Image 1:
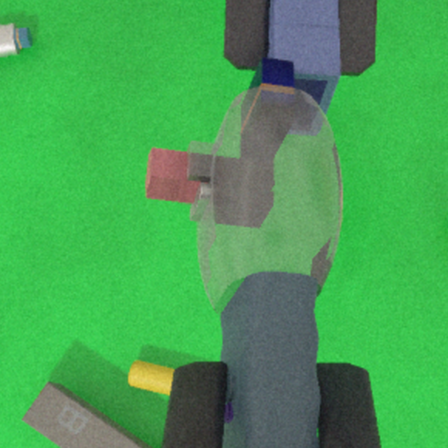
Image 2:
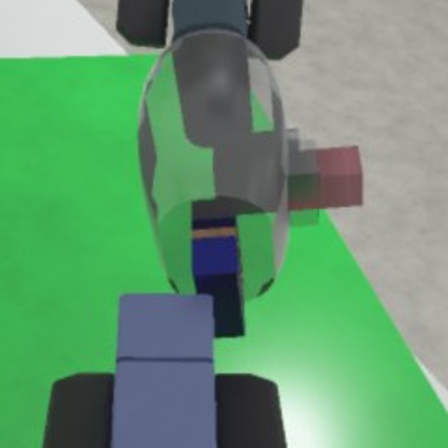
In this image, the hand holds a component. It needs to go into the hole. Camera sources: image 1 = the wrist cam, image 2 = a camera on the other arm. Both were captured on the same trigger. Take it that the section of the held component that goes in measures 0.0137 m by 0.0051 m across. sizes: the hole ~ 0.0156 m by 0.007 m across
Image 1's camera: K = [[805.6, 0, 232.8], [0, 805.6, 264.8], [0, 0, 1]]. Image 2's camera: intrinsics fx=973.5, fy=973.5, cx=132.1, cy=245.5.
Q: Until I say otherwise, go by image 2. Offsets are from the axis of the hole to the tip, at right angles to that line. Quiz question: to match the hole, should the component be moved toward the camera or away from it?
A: Away from it
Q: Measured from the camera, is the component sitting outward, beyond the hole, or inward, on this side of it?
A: Inward
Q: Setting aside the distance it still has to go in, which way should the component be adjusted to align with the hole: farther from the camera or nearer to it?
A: Farther
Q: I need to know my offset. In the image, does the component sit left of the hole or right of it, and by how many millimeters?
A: Right of it, 6 mm
